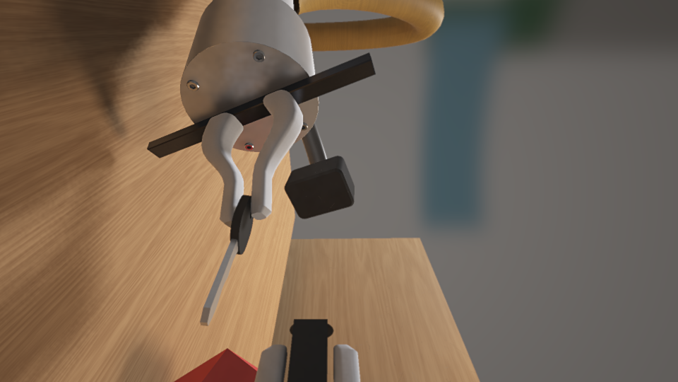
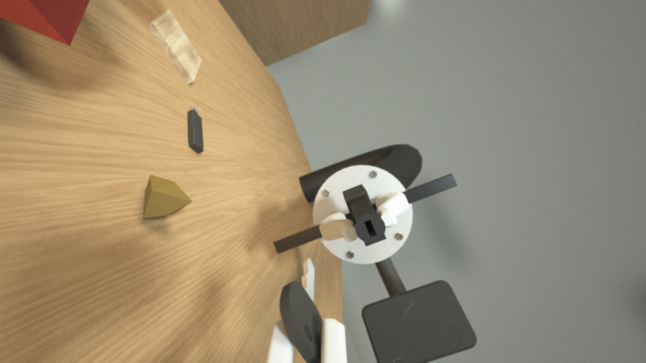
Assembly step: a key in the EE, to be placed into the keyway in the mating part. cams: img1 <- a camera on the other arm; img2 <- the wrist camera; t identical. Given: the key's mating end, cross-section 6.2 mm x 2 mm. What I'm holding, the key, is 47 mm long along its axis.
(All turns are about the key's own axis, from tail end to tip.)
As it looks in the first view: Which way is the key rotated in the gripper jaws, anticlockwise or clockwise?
Clockwise
